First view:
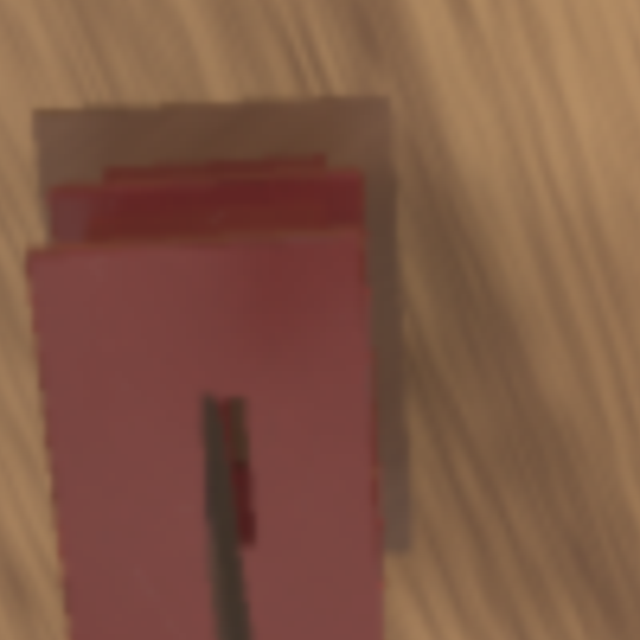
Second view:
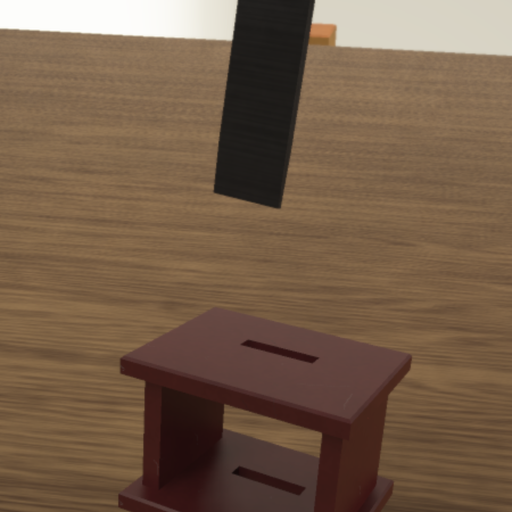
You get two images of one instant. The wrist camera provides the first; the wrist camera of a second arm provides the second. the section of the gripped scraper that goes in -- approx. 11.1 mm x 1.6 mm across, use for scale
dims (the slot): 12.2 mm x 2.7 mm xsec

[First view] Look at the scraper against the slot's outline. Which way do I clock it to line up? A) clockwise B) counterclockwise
B

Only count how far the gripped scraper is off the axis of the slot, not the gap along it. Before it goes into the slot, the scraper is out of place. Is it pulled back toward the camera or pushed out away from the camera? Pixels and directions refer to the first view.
Pulled back

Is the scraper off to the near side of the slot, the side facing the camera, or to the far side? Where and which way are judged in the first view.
near

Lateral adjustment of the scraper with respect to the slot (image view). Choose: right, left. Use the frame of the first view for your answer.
Right

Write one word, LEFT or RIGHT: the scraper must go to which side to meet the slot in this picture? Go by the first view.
RIGHT

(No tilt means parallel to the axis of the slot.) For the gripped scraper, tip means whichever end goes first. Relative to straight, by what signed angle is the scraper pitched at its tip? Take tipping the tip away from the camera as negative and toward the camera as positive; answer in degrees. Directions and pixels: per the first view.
+2°

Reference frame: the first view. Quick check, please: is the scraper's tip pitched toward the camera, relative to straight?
Yes

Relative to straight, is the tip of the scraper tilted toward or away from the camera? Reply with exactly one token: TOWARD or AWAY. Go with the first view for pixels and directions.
TOWARD

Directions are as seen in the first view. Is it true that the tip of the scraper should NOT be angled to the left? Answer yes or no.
yes

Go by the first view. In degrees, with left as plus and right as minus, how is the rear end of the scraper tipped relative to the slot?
-5°
